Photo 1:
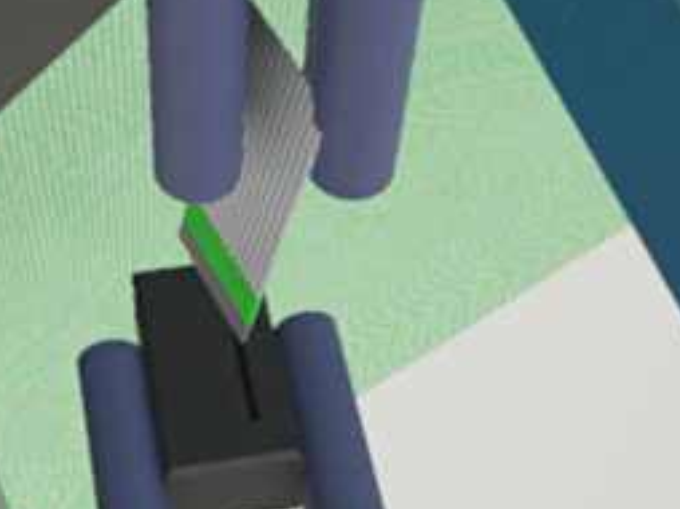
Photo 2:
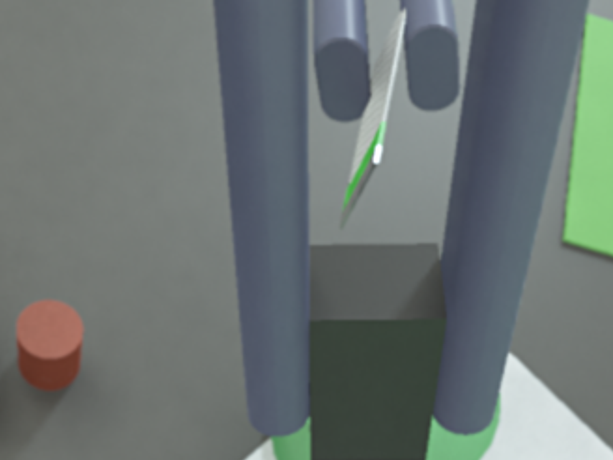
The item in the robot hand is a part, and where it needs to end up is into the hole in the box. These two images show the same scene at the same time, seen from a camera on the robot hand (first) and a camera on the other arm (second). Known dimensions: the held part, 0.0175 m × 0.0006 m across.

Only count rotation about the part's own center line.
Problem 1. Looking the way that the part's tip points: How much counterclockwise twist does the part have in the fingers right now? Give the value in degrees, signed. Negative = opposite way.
27
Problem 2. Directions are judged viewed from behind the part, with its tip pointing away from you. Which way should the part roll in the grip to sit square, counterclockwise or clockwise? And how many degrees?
27 degrees clockwise
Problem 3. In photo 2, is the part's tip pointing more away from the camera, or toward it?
Toward
